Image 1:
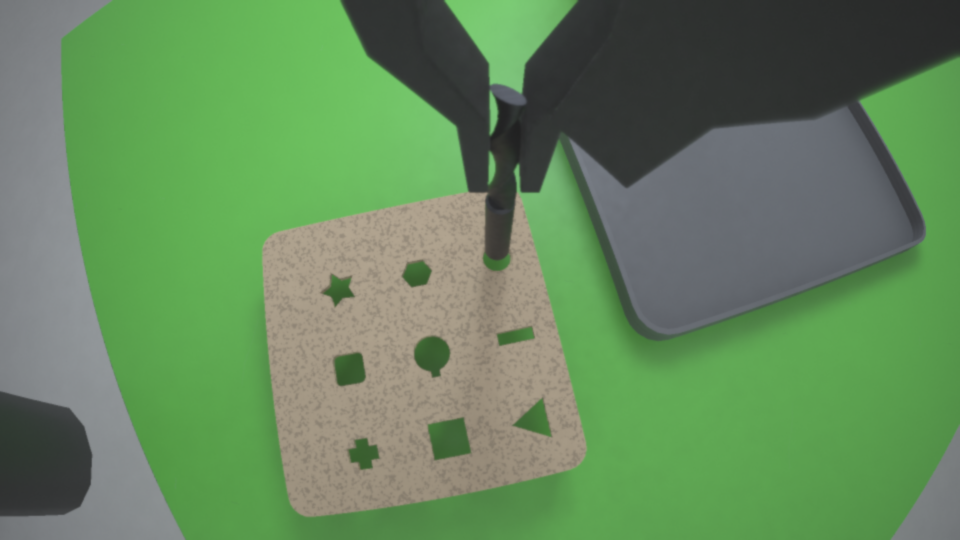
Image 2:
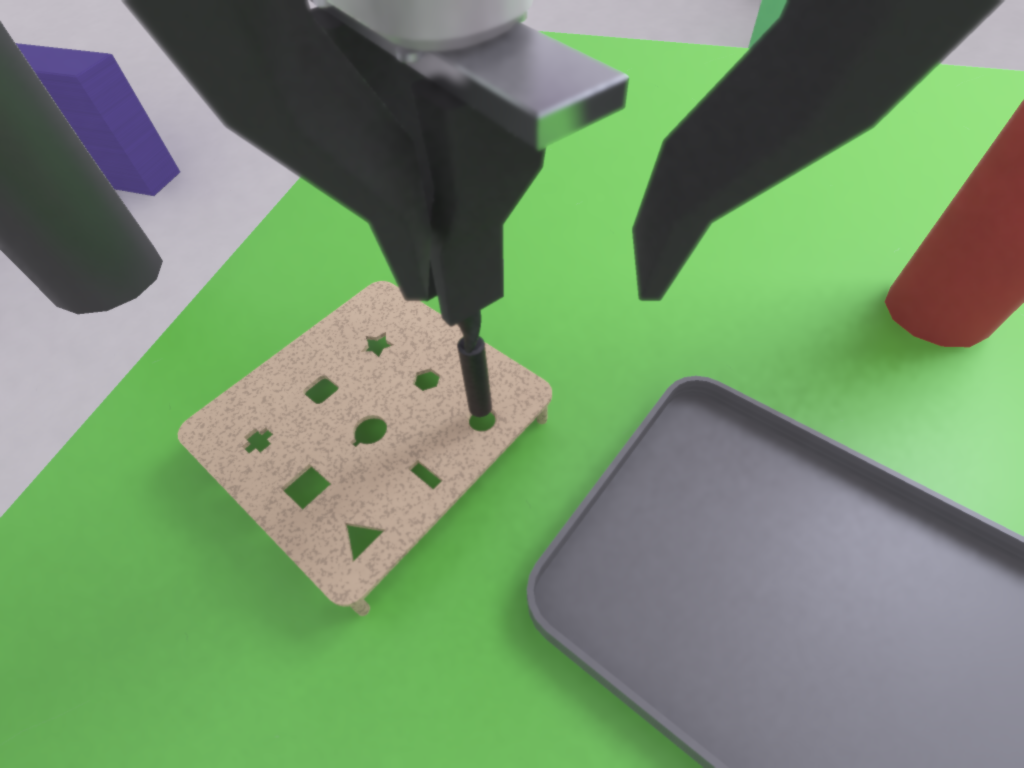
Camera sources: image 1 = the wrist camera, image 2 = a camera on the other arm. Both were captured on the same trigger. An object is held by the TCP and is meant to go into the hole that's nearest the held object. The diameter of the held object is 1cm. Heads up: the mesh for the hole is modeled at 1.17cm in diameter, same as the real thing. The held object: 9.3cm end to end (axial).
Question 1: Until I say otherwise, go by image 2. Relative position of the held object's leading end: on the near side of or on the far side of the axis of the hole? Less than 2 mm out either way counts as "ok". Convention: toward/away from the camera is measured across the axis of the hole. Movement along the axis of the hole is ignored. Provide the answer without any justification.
ok
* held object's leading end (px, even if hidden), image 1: (496, 249)
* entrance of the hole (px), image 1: (496, 257)
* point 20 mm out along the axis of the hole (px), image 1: (498, 237)
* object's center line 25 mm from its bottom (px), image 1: (498, 222)
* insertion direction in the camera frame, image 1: [0.00, 0.35, 0.94]
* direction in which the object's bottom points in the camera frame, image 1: [0.00, 0.35, 0.94]
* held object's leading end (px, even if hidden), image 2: (480, 408)
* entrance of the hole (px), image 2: (481, 418)
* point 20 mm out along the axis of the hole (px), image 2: (477, 391)
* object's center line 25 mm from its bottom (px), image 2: (475, 371)
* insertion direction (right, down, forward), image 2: [0.05, 0.58, 0.81]
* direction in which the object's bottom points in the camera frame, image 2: [0.05, 0.59, 0.81]
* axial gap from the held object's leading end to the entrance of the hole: 7.4 mm
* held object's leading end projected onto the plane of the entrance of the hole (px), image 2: (482, 418)
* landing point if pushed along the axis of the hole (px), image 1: (496, 256)
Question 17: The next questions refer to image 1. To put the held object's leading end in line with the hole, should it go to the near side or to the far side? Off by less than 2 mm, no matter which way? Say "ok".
ok
